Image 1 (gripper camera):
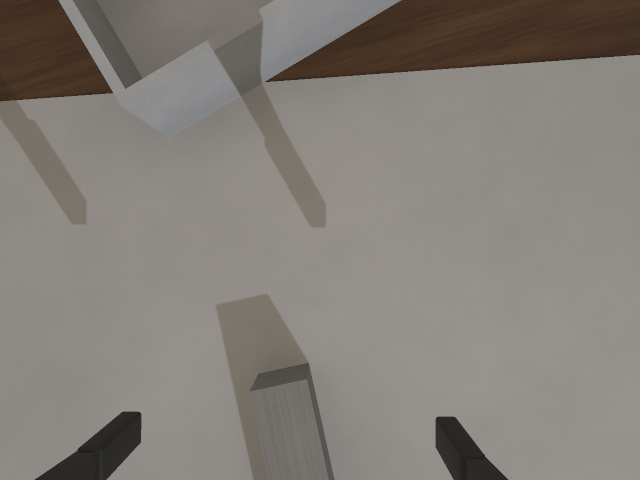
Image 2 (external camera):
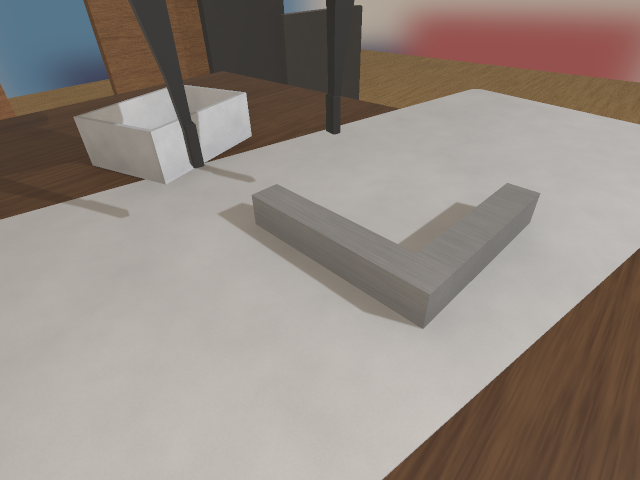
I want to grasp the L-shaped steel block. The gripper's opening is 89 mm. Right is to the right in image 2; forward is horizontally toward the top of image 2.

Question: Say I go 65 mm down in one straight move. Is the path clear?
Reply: No
